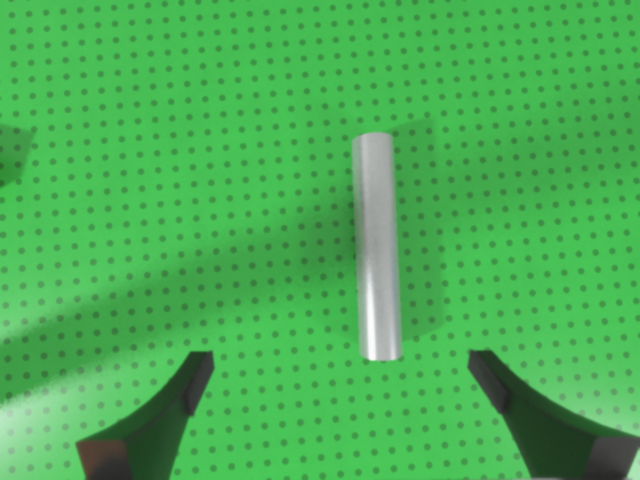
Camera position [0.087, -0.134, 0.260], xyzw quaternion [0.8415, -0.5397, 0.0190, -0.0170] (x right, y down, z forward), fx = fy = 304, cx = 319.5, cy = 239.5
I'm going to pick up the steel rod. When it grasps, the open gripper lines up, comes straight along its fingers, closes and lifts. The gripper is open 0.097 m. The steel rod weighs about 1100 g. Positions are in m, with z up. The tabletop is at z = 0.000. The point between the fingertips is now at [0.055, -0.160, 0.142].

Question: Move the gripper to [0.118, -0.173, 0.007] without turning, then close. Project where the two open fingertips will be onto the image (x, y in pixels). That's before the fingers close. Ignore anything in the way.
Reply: [315, 240] and [431, 240]

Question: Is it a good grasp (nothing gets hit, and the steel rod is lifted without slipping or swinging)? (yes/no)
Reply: yes
